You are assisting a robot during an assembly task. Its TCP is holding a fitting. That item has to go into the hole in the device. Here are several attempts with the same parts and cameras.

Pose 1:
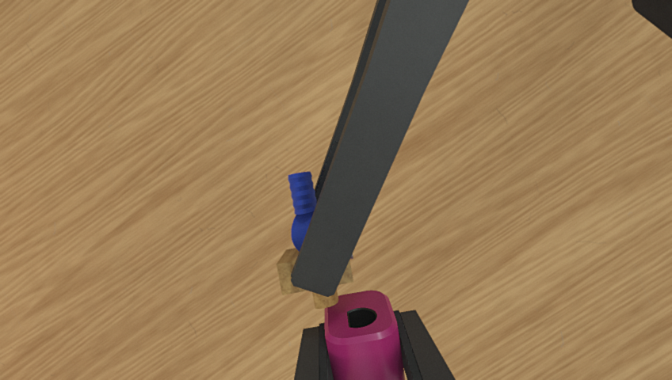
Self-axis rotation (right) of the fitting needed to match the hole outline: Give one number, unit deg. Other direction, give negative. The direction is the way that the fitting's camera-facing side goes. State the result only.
0
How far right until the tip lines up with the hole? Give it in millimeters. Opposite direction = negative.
+10.1

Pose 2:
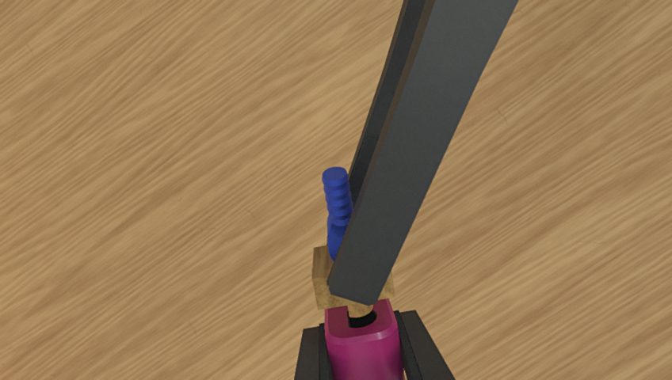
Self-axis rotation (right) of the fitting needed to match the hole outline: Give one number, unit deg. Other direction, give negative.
0
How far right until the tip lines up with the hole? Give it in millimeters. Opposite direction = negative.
0.0

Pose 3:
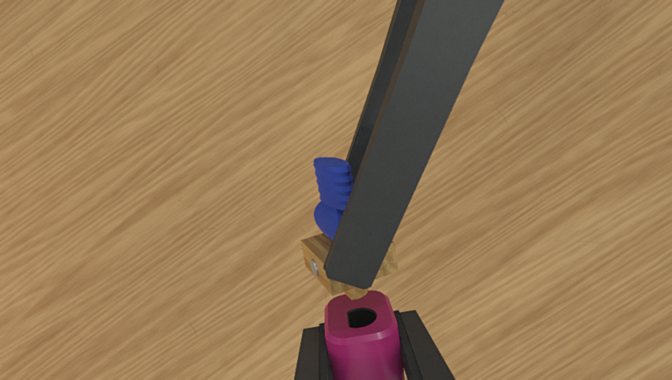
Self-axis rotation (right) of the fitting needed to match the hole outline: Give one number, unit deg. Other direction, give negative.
-21
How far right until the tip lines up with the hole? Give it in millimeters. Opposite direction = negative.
+0.3

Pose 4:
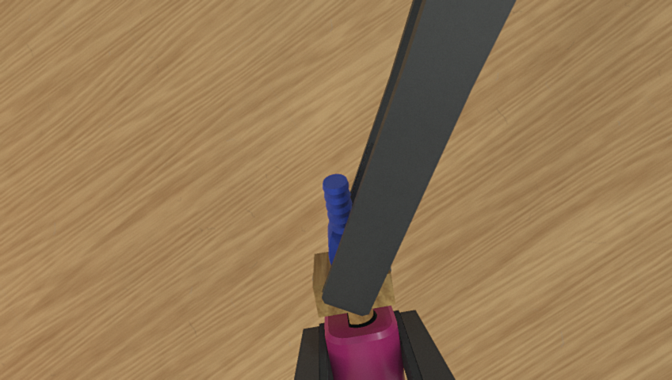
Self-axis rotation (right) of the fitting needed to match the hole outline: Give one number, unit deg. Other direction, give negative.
0
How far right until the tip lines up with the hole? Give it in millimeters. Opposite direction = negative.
+0.2
